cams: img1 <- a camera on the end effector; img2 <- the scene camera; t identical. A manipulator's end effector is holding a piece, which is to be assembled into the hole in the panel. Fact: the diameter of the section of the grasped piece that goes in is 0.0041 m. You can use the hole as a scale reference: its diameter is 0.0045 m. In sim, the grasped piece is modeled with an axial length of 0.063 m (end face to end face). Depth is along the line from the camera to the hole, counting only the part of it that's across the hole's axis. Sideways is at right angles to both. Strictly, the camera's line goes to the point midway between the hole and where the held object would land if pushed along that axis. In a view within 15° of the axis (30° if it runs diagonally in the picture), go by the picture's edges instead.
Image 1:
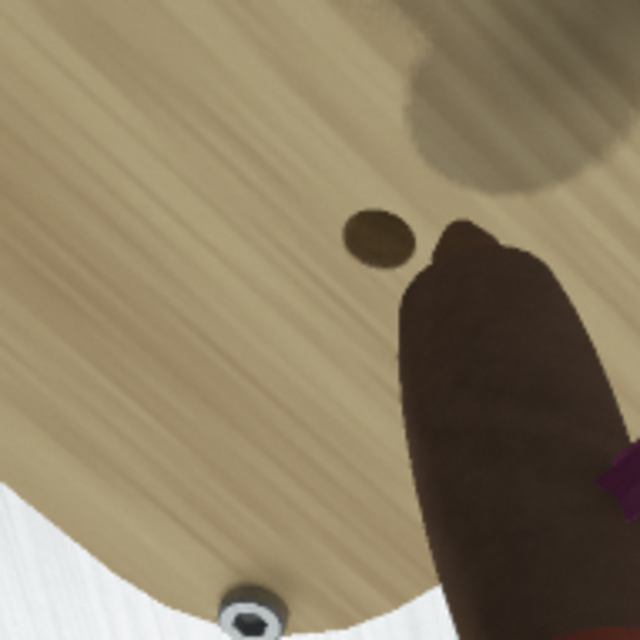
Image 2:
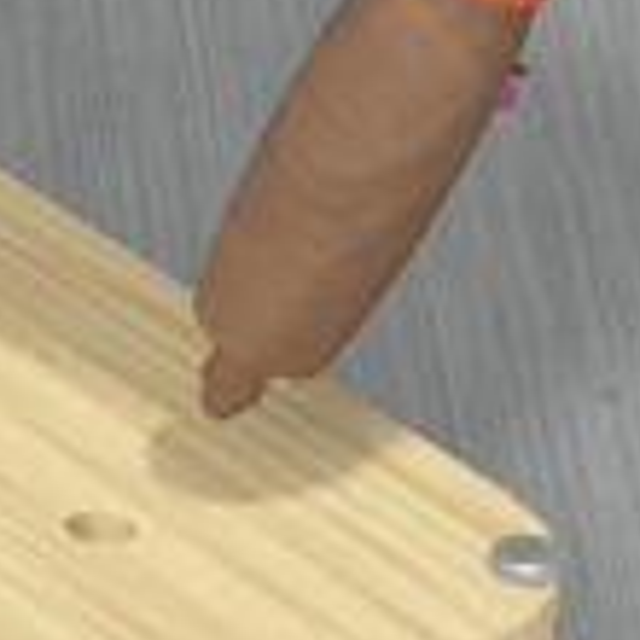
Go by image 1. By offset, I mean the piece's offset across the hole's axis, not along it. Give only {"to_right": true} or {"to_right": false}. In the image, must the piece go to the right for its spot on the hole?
{"to_right": false}
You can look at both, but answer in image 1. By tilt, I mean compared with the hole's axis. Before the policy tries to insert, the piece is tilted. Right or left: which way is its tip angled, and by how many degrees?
Left, 22 degrees
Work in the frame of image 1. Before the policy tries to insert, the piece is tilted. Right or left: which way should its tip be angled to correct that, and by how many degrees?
Right, 22 degrees
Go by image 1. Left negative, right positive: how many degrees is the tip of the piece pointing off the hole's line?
-22°
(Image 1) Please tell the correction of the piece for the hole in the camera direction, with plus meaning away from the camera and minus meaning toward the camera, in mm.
+7.2 mm
